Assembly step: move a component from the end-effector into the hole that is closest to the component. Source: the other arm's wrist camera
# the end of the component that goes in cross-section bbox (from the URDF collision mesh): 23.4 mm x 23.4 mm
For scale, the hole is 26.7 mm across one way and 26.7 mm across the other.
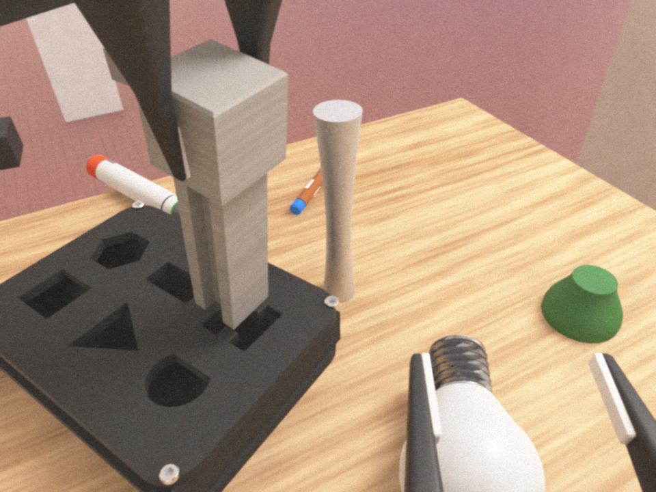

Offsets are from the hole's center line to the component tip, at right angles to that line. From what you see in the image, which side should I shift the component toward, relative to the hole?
The right

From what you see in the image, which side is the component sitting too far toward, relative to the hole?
The left

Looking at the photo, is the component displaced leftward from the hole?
Yes

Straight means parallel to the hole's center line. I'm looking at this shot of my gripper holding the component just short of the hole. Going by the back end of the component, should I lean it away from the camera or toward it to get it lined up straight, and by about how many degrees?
Away from the camera, 8°

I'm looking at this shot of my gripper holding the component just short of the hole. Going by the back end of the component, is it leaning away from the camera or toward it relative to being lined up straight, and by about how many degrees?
Toward the camera, 8°

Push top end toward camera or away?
away

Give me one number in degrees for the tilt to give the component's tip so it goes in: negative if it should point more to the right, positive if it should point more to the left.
-4°

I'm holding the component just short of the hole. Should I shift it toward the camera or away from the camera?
I should shift it toward the camera.

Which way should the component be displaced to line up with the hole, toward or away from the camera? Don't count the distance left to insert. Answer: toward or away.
toward

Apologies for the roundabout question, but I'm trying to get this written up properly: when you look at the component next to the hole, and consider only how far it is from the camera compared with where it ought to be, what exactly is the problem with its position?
It's too far from the camera
